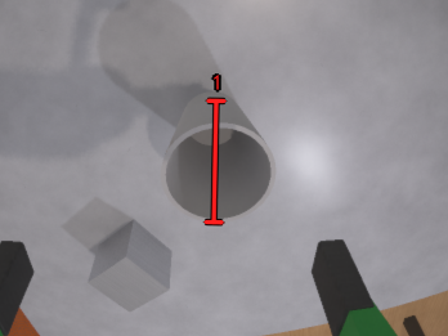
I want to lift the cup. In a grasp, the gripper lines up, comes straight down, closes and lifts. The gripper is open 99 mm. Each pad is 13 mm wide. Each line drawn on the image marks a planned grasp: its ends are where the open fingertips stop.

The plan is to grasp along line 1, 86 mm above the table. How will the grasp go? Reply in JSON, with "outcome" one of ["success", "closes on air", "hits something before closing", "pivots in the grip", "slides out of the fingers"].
{"outcome": "success"}
